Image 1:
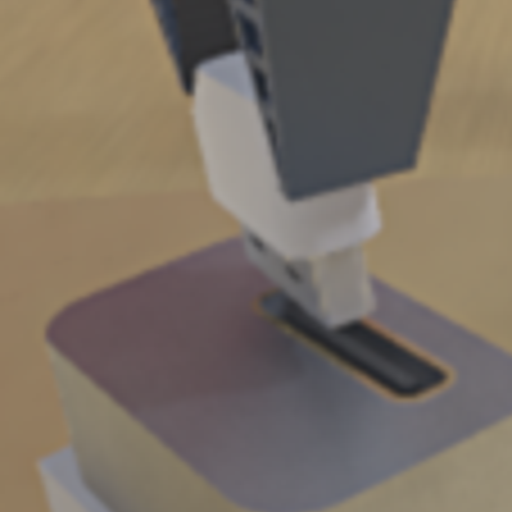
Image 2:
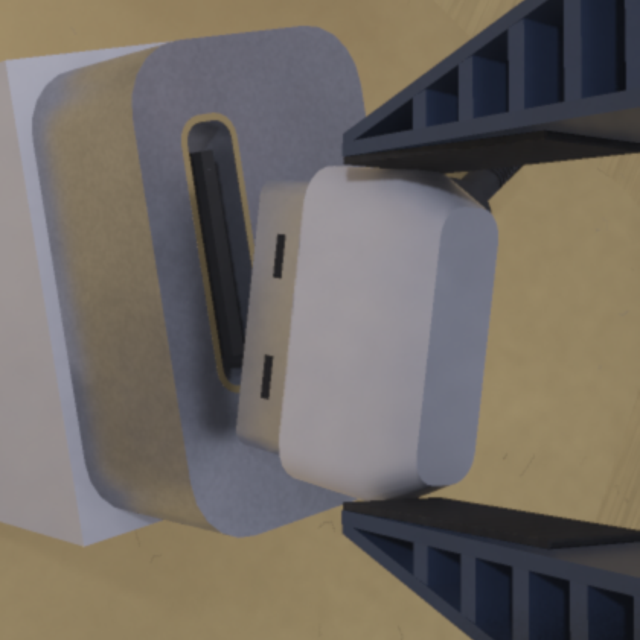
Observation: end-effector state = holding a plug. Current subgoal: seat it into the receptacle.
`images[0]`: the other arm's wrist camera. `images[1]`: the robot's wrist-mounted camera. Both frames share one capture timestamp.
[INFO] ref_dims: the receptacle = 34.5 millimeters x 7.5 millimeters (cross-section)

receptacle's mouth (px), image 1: (348, 338)
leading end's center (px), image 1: (307, 281)
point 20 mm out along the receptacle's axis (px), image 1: (329, 188)
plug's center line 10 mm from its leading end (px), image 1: (290, 206)
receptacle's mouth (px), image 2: (227, 252)
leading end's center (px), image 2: (266, 312)
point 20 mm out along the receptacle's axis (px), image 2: (349, 246)
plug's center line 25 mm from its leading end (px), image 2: (441, 344)
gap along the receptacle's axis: 5.1 mm
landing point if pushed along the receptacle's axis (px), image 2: (237, 312)
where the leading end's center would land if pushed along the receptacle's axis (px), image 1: (312, 317)
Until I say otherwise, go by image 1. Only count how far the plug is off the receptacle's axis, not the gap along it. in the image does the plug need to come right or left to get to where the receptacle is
right
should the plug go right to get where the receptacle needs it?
yes
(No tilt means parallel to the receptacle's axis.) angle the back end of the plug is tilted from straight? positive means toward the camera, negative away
-6°
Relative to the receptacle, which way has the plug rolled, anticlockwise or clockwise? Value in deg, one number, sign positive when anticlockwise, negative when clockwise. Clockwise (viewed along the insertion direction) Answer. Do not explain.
-12
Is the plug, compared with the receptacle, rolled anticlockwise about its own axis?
no
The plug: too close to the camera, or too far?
Too far
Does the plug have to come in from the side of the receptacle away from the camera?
Yes
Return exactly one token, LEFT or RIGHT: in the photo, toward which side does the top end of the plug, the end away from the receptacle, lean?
LEFT
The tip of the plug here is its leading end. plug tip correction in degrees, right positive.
-5
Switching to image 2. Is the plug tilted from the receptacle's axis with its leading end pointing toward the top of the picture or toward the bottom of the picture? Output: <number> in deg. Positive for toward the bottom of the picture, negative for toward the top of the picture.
-7
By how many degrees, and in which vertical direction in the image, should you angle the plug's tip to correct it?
7° down
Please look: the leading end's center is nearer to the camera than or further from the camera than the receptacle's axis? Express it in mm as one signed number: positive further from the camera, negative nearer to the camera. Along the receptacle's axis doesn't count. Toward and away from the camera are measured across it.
1.5
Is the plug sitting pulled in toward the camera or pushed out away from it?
Pushed out away from the camera, 1.5 mm.
